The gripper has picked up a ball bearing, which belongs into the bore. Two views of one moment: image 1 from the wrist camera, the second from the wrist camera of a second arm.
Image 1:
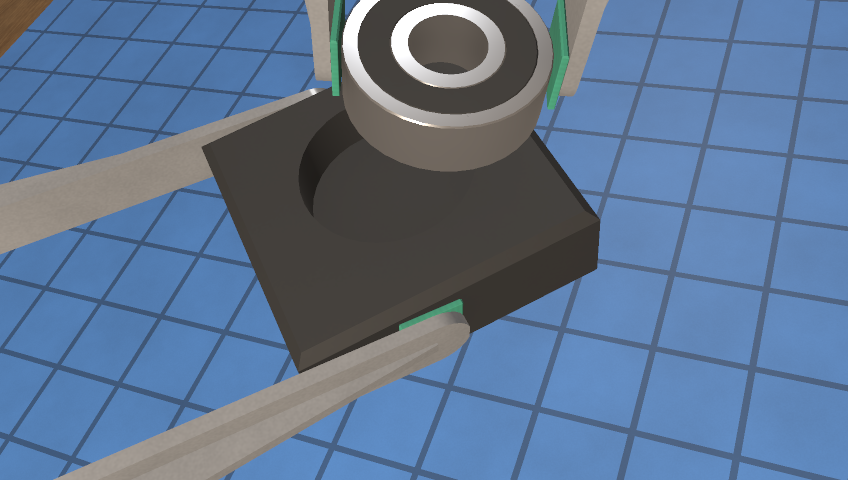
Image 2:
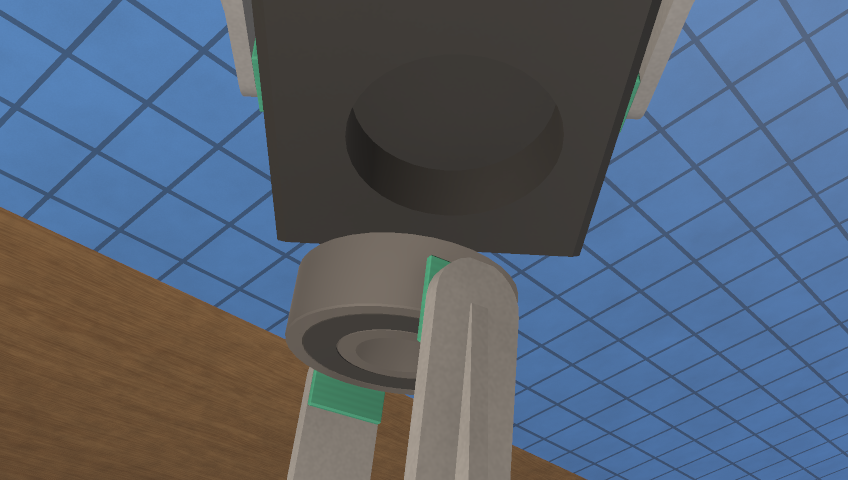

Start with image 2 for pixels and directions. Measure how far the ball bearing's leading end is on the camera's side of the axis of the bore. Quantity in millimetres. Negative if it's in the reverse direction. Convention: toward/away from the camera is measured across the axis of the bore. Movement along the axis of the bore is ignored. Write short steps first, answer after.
Image 2: leading end at x=407, y=288, bore at x=454, y=142
Image 1: leading end at x=442, y=90, bore at x=386, y=165
Let g be the gap along the axis, d the offset away from image 2's camera, and s the offset to the right in image 2
s ≈ -8.4 mm
In image 2 it looks 26.9 mm out along the axis: 0.68 g + 0.73 d + 0.03 s = 26.9
In image 1 it looks 15.7 mm across the axis (right is positive): 0.97 d - 0.24 s = 15.7
Solving: g = 24.8 mm, d = 14.1 mm
=> -14.1

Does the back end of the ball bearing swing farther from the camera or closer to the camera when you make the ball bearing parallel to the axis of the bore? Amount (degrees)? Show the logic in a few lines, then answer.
If it were straight, the ball bearing would be seen about 53° from end-on
It's seen about 64° from end-on
Its back end leans 64 - 53 = 11° farther from the camera, so its leading end points closer to the camera
=> 11° closer

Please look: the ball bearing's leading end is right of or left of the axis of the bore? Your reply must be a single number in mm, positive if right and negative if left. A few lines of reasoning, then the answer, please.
Leading end at x=407, y=288, bore at x=454, y=142
Gap along the axis ≈ 24.7 mm
Pushed straight in, it lands at x=411, y=192
Its miss has a component of 42.3 px left
Scale that way ≈ 5.02 px/mm
Offset = 42.3 / 5.02 = 8.4 mm
=> -8.4
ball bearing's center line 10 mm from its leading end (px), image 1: x=446, y=56
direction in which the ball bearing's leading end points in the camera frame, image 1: [-0.06, 0.52, 0.85]
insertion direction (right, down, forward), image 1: [0.14, 0.51, 0.85]
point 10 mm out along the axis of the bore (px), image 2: x=454, y=180
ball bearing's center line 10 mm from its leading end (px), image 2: x=401, y=338
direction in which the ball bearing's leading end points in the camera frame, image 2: [0.11, -0.86, 0.49]
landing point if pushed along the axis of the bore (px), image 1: x=455, y=160
